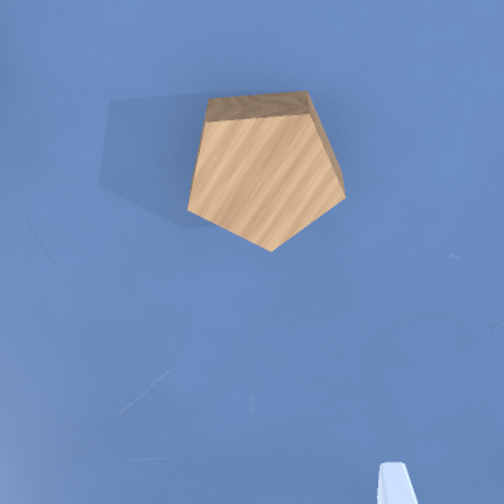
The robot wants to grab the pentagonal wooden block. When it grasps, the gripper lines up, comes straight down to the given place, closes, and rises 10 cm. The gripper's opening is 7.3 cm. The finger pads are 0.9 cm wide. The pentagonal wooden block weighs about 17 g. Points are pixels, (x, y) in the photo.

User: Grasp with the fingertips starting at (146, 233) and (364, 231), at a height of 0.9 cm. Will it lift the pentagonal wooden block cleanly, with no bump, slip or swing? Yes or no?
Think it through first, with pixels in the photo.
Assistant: Way in: clear.
The fingers overlap it by 0.8 cm from their tips.
They only catch its edge, so the first finger pushes it aside.
Answer: No
